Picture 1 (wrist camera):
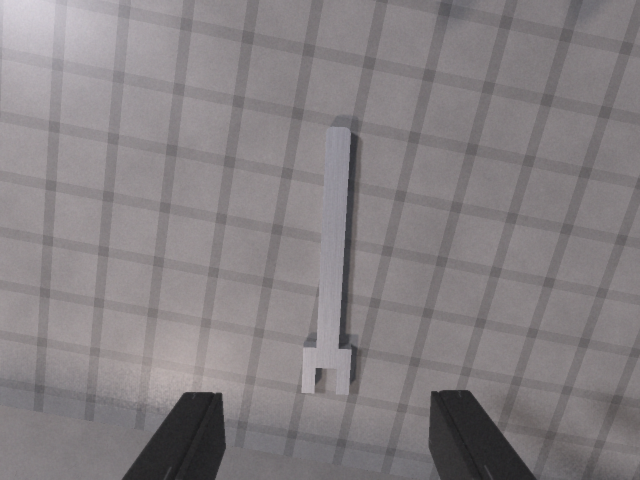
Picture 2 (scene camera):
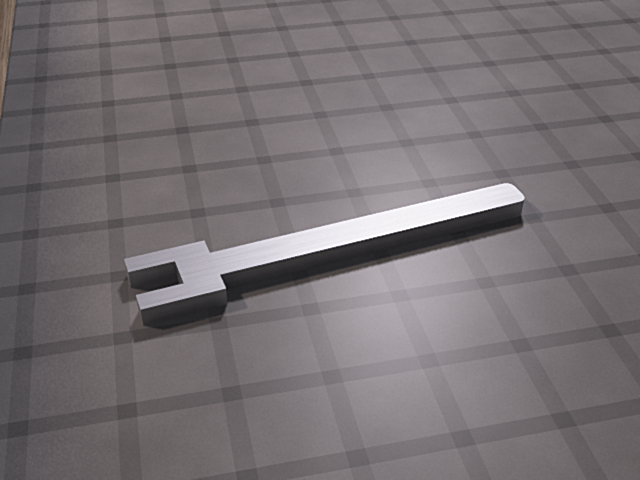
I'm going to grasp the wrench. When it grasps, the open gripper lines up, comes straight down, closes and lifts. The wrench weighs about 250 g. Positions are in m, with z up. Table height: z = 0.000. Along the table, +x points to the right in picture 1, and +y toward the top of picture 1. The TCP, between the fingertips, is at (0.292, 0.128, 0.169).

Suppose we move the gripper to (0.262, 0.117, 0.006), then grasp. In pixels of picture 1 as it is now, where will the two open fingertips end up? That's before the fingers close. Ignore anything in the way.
(242, 280) and (323, 279)

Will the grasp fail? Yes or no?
Yes
